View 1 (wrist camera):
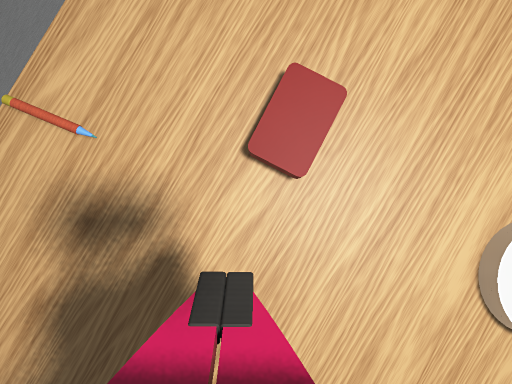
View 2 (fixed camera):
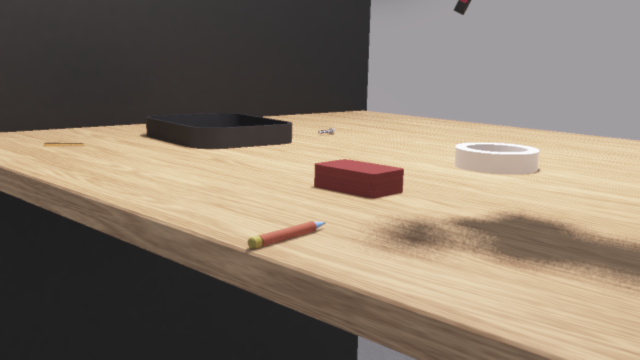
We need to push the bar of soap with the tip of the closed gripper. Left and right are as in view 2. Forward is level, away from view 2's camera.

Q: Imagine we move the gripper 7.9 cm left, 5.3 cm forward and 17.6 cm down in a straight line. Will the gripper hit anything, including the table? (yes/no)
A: yes
